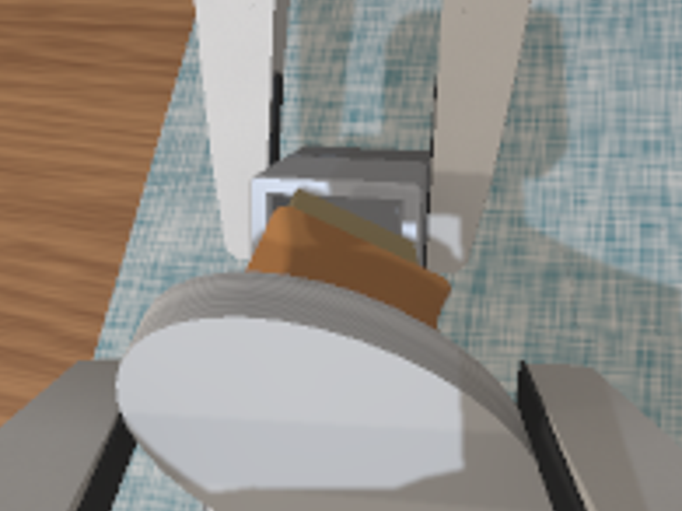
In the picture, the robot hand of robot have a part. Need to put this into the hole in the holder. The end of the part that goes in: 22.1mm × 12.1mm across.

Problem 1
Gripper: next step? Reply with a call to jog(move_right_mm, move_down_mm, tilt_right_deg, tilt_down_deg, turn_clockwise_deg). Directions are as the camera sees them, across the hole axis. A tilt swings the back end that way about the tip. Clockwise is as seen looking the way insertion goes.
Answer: jog(-1.8, -0.5, -10, -6, -25)

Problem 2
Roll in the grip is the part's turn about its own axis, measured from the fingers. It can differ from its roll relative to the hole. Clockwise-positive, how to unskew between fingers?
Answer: -25°

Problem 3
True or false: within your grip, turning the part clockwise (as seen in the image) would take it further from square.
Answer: True
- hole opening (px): [332, 236]
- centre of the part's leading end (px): [340, 242]
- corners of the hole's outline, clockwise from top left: [269, 196], [399, 204], [396, 276], [269, 267]
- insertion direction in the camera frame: [0.18, -0.25, 0.95]
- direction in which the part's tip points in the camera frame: [0.00, -0.36, 0.93]
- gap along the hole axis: 2.3 mm
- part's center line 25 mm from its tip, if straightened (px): [310, 282]
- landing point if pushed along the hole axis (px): [342, 239]
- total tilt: 12°
